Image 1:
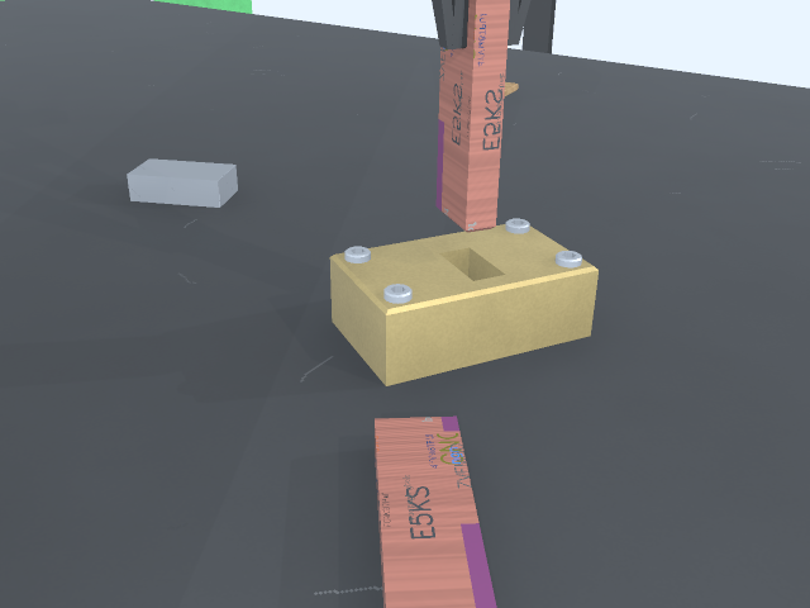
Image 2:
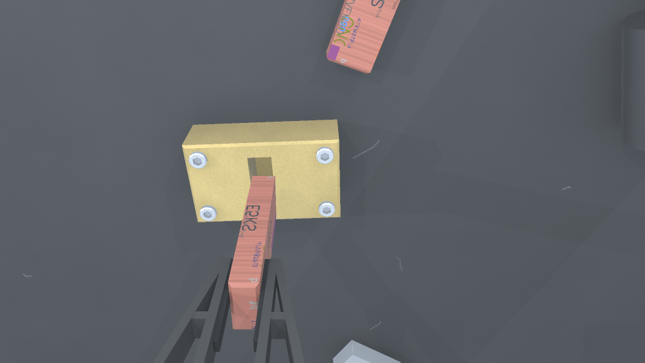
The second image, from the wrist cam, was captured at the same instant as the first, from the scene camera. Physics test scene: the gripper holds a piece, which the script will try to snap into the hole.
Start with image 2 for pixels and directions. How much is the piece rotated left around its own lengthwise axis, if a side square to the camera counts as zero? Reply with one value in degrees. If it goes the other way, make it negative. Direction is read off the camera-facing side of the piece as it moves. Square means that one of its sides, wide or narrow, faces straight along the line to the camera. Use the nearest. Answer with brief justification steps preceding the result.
Across its tip, its midline runs from [256, 194] to [273, 194]
Square to the camera, that would run from [256, 193] to [273, 196]
So it's rolled about 10° left
Answer: 10

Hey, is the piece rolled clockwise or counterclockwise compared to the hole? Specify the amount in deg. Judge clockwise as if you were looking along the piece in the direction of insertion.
Clockwise, 3°
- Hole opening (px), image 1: [471, 263]
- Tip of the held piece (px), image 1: [465, 219]
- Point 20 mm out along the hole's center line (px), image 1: [475, 188]
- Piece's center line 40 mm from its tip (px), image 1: [472, 51]
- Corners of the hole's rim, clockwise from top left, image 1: [438, 253], [469, 247], [505, 274], [473, 281]
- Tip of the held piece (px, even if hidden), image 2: [264, 194]
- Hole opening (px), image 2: [261, 178]
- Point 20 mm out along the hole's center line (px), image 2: [256, 206]
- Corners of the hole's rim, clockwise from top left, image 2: [247, 157], [271, 156], [275, 197], [252, 198]
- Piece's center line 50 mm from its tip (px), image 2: [248, 292]
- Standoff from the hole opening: 12.2 mm
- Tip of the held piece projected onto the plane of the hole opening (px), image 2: [267, 178]
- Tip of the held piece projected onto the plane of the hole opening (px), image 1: [462, 265]

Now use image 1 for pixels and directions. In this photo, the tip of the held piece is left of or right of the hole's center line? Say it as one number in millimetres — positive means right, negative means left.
-2.1

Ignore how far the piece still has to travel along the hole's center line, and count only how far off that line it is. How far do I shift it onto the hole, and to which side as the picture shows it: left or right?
2.1 mm to the right
